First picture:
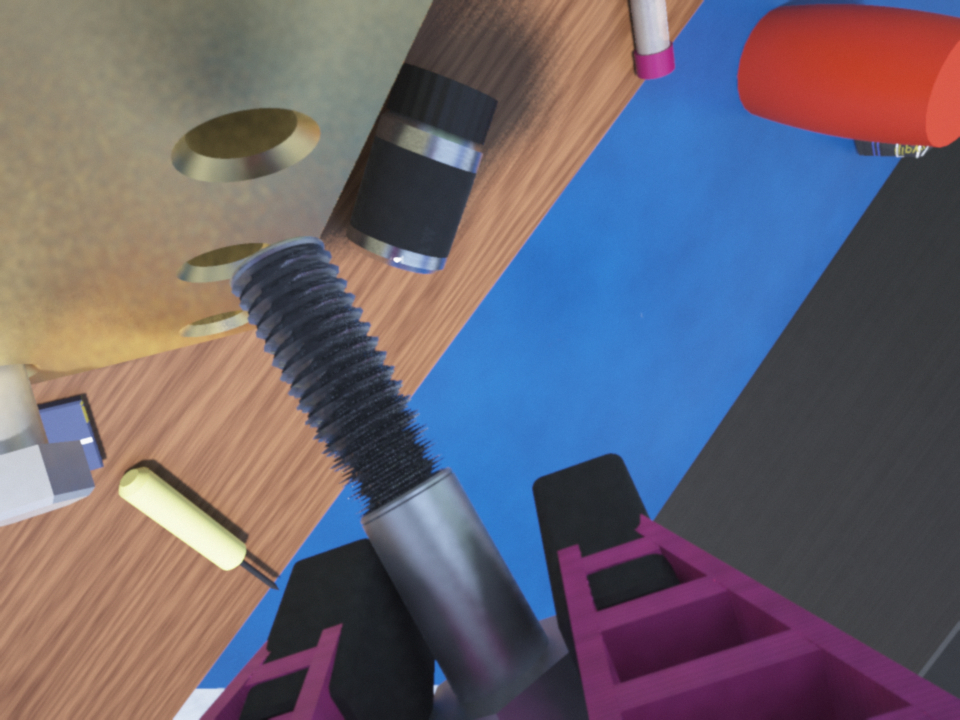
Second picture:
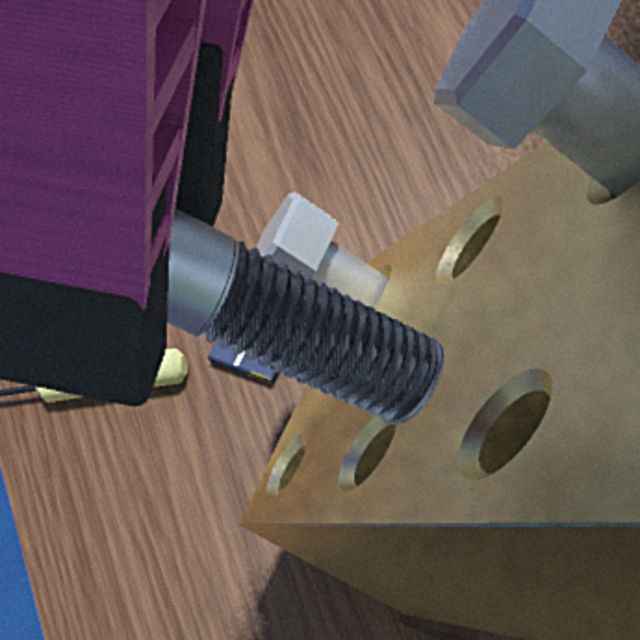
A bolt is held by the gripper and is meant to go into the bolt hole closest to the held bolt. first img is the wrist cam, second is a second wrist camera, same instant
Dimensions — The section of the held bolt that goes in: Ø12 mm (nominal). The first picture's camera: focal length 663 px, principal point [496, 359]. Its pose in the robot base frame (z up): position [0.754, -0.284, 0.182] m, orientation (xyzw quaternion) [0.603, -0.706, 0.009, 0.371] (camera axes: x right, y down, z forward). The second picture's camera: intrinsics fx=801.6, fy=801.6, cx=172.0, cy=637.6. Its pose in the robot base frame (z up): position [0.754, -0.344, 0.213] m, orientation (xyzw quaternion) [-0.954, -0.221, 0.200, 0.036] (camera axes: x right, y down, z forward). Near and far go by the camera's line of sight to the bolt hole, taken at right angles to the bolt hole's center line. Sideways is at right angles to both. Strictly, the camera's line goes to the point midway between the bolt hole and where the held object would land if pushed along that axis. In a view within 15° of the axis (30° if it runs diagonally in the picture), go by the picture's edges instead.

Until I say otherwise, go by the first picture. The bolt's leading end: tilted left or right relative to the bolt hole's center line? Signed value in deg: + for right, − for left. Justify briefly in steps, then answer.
Leading end at [276, 262]
50 mm back along its center line: [493, 650]
If it were straight, that would be at [419, 682]
The difference has a component of 79.4 px right
At about 9.31 px/mm, that's 79.4 / 9.31 = 8.5 mm
Its rear end leans asin(8.5 / 50) = 10° that way, so its leading end points left
So: -10

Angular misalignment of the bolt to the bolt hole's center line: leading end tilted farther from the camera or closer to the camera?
Farther

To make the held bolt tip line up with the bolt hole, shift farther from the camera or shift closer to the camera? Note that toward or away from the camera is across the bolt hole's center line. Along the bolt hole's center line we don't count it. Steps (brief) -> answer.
The first picture: leading end at [276, 262], bolt hole at [248, 148]
The second picture: leading end at [414, 382], bolt hole at [501, 424]
Let g be the gap along the axis, d the offset away from the first picture's camera, and s the offset to the right in the first picture
s ≈ -1.2 mm
In the first picture it looks 12.6 mm out along the axis: 0.9 g + 0.44 d = 12.6
In the second picture it looks 1.4 mm across the axis (down is positive): 0.6 d + 0.8 s = 1.4
Solving: g = 12.1 mm, d = 3.9 mm
So: Closer

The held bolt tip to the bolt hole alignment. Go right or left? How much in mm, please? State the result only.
1.2 mm right
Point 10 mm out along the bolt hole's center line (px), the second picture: [443, 387]
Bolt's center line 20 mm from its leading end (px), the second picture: [288, 323]
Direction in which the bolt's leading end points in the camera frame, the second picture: [0.90, 0.26, 0.36]
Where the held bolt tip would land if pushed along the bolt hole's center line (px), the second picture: [483, 426]
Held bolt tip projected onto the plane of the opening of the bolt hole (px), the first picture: [243, 165]
